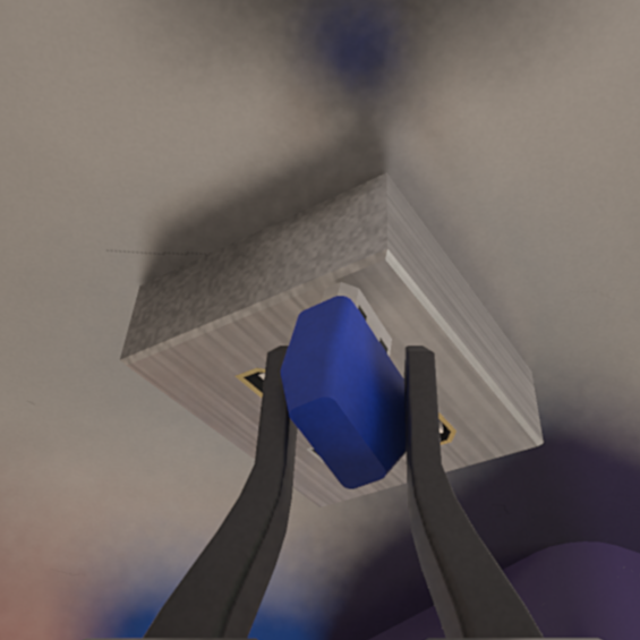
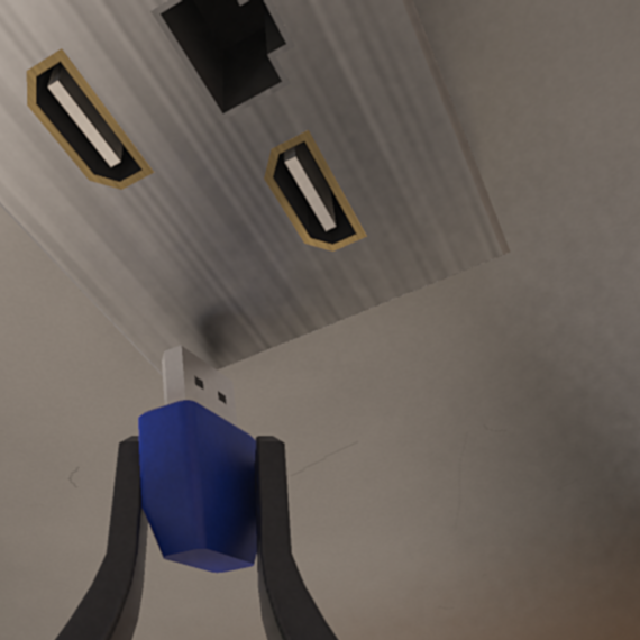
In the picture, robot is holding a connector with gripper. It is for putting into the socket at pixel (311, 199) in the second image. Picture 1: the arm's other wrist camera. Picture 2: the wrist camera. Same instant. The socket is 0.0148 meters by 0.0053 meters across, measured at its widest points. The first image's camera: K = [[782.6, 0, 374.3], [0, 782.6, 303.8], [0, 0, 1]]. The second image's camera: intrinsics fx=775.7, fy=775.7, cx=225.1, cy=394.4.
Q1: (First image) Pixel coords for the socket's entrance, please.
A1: (280, 394)
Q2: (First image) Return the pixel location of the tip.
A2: (362, 318)
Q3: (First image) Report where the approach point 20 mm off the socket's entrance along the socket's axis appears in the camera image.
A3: (270, 498)
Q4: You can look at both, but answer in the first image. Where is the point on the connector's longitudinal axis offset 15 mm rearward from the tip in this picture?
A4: (350, 380)
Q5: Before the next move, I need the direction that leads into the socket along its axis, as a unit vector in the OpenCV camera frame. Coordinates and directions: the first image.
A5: [0.00, -0.75, 0.66]
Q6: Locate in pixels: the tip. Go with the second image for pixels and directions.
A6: (194, 367)
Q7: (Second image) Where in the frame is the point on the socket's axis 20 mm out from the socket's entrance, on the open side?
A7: (326, 313)
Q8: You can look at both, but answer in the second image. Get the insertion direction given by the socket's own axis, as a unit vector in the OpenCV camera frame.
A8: [0.00, -0.75, 0.66]
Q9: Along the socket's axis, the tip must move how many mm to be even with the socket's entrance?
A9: 3.9 mm
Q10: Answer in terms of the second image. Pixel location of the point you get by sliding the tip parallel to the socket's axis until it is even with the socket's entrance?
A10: (195, 347)
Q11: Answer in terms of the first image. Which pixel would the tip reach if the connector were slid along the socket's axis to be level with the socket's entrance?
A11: (362, 298)
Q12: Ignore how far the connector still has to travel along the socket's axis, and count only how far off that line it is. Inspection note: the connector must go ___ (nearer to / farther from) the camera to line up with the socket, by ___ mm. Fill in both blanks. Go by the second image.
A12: Nearer to, 24.3 mm
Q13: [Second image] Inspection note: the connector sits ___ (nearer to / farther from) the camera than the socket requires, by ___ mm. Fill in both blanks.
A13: Farther from, 24.3 mm
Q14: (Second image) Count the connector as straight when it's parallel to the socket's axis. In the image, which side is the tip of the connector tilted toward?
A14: Left
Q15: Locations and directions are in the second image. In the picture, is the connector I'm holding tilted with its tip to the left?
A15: Yes
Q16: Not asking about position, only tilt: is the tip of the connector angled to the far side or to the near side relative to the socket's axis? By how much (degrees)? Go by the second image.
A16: 16.9 degrees to the near side
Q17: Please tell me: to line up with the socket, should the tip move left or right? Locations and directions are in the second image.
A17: right
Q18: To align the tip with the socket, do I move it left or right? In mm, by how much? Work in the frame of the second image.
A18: 15.7 mm right
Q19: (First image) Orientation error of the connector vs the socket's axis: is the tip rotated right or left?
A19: right
